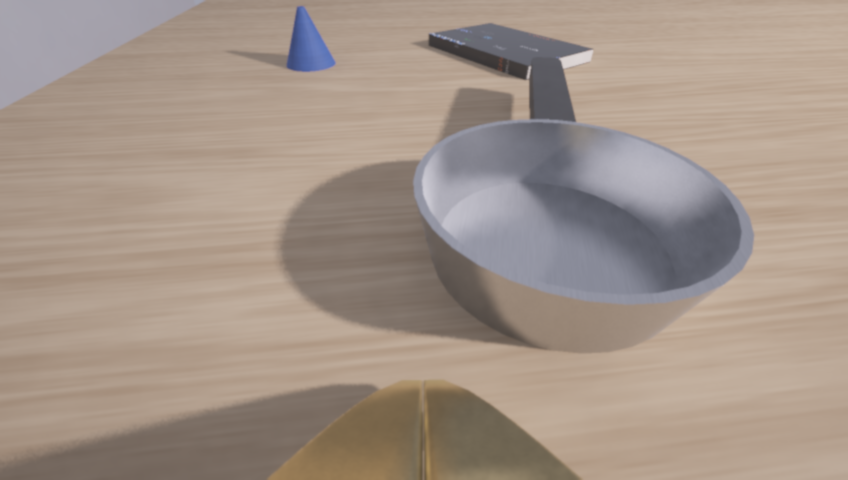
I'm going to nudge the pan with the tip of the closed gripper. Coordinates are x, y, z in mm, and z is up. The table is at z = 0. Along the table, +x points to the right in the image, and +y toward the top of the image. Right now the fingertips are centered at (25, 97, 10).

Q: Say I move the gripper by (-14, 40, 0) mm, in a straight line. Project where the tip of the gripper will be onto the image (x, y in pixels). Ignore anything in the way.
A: (385, 286)

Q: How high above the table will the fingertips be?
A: 10 mm

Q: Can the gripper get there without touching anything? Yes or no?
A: Yes
